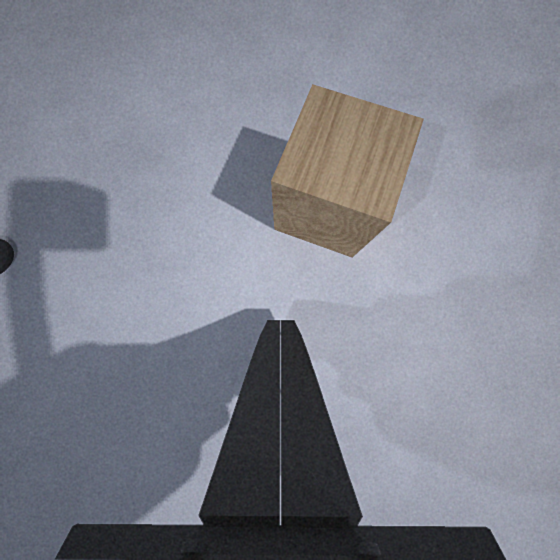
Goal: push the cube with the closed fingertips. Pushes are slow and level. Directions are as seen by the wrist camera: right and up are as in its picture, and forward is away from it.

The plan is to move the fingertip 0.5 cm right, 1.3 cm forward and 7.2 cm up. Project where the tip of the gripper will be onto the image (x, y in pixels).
(289, 199)

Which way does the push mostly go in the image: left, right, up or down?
up

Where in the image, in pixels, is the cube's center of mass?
(335, 184)

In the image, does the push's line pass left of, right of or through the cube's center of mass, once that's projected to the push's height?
Left of it

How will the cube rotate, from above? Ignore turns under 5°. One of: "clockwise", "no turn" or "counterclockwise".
clockwise

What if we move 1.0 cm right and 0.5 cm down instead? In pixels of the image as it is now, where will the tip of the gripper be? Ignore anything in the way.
(300, 338)
